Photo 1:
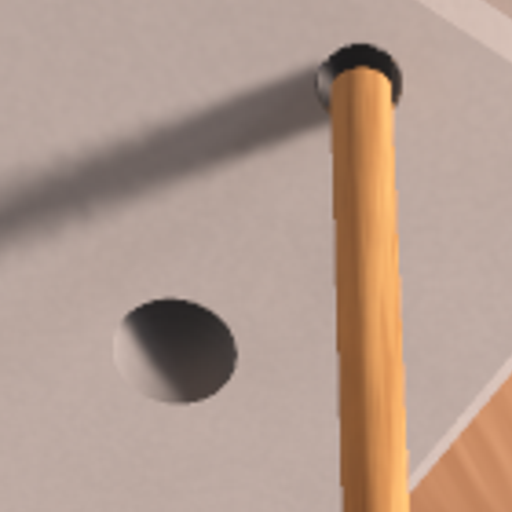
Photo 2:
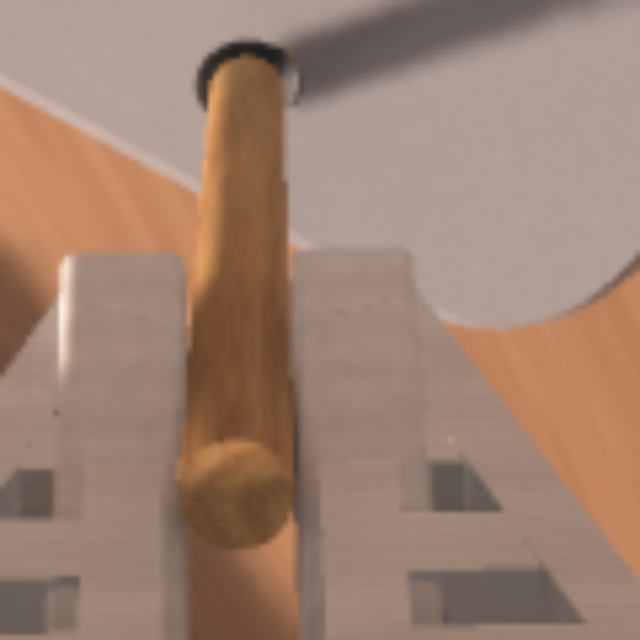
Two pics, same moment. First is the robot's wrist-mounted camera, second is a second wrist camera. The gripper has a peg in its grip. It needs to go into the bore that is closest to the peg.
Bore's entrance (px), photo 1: [359, 84]
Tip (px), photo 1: [360, 90]
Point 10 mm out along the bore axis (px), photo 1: [360, 162]
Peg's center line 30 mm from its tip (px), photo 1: [374, 478]
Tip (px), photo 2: [246, 93]
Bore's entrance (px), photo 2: [248, 84]
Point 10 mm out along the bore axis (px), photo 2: [251, 189]
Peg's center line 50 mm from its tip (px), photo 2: [239, 388]
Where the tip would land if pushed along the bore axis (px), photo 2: [246, 85]
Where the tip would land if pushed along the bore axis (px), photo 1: [360, 84]
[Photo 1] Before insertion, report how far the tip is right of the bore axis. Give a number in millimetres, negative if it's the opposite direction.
0.1
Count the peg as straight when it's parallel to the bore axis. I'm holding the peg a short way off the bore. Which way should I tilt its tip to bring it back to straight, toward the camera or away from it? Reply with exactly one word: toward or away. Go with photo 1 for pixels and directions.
away
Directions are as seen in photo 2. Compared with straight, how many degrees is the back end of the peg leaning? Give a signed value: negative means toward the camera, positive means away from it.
-20°
